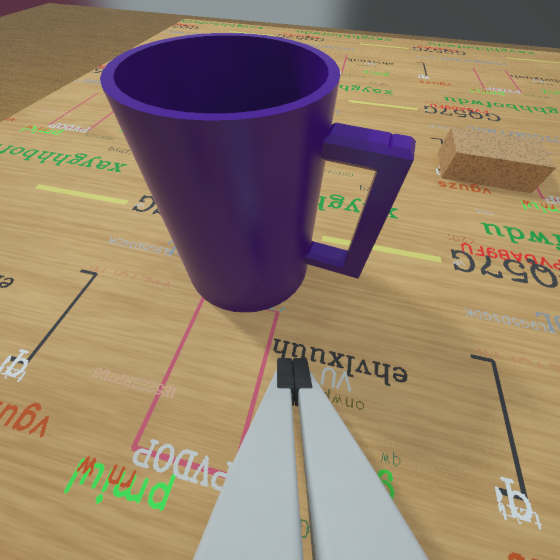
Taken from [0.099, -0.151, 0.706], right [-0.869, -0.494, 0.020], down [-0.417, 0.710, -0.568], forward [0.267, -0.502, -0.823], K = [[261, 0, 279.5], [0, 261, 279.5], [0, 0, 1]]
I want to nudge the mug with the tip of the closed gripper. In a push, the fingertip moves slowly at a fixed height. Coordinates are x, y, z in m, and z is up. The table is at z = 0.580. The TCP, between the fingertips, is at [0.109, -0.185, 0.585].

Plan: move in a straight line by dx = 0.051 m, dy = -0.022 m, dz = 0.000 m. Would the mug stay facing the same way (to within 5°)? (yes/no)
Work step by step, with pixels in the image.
The push goes from [292, 366] to [228, 284].
In the image, it goes mostly up.
The center of mass is at [254, 208]. Projected to the push's height, it's at [258, 257].
The push's line passes left of the center of mass.
Pushing up, left of the center of mass, turns it clockwise.
Answer: no
